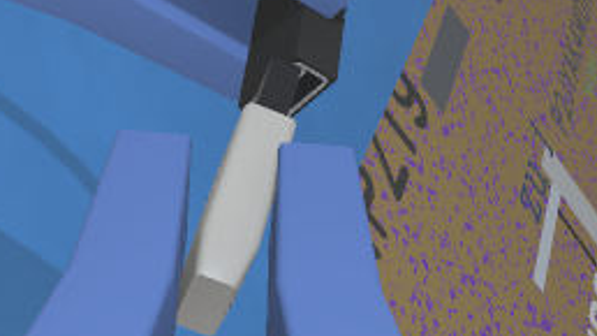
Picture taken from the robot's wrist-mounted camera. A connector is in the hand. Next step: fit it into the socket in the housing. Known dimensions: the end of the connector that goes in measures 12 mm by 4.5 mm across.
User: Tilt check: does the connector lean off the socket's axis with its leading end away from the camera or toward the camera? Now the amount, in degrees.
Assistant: away, 7 deg
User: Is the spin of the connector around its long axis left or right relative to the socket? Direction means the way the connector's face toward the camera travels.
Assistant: left
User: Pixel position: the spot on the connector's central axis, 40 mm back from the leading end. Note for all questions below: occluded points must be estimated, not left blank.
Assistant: (207, 294)
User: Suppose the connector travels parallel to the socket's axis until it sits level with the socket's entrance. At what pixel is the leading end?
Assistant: (277, 79)
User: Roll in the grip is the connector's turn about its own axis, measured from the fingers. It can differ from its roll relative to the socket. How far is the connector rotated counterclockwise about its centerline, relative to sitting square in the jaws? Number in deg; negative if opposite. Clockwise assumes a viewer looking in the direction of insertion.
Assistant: -14
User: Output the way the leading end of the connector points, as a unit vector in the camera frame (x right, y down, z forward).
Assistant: [0.23, -0.67, 0.70]
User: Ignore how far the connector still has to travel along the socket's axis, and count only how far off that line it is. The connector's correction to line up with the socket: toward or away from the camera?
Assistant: Away
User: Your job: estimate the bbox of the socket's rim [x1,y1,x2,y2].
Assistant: [249, 64, 325, 122]
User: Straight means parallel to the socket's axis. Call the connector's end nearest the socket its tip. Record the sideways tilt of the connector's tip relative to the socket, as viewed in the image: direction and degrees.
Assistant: Right, 6°
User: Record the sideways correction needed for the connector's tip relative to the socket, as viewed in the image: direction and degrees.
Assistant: Left, 6°
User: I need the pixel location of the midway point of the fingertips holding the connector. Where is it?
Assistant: (231, 194)
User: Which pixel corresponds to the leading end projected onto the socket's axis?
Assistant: (284, 104)
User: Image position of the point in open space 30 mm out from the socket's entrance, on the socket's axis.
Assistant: (260, 260)
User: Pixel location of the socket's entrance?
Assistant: (286, 94)
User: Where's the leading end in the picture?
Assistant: (275, 90)
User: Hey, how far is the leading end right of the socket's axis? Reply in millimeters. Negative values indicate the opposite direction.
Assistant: -1.7
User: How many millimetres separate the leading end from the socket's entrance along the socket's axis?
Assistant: 2.1 mm
